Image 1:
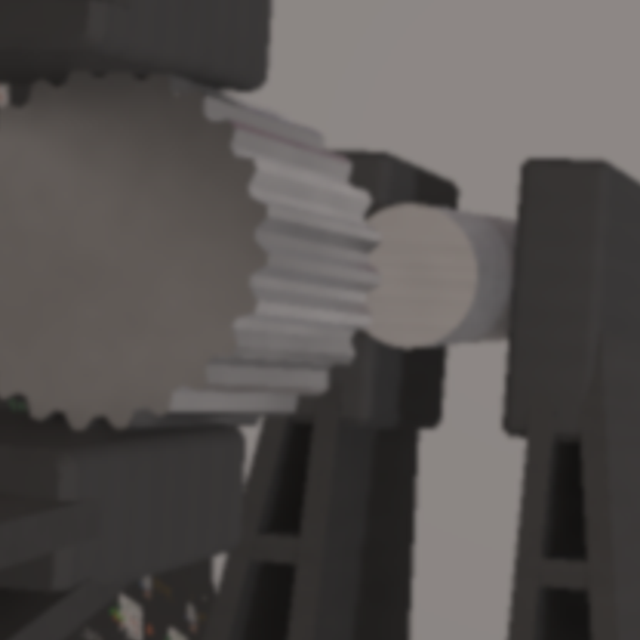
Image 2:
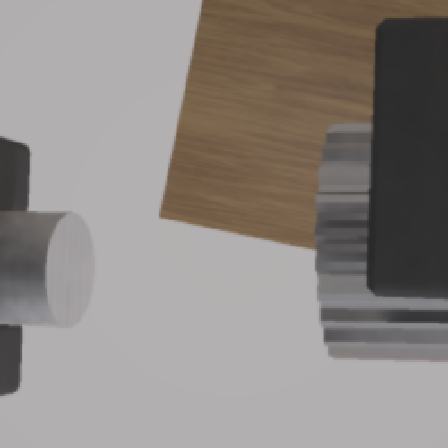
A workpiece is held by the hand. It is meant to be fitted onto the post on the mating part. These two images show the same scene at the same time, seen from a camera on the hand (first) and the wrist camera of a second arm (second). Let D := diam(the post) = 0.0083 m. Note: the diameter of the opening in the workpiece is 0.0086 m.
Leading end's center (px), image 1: (231, 266)
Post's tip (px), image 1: (408, 275)
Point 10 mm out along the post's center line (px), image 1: (348, 273)
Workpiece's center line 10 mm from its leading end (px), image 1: (134, 250)
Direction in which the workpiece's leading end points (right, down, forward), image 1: [0.25, 0.11, 0.96]
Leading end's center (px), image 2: (335, 241)
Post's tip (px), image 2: (71, 270)
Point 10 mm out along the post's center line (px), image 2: (202, 275)
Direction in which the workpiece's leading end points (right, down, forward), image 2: [-0.97, 0.00, 0.24]
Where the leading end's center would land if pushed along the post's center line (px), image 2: (73, 233)
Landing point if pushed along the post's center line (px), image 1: (365, 272)

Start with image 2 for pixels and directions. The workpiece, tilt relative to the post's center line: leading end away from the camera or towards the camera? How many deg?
Towards, 3°

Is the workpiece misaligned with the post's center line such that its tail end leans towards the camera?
No

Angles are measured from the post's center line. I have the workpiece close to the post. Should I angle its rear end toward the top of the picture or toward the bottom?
Bottom

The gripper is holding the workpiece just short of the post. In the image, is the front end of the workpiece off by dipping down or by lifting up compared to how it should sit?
down

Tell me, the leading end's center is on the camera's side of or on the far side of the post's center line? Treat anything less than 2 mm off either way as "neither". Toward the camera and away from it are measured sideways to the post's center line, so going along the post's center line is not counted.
neither

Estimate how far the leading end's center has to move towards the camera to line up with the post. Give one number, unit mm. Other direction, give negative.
+0.1

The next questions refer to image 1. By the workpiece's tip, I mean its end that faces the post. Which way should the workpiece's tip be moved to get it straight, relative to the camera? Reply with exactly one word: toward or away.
away

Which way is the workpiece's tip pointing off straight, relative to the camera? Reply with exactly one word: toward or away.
toward
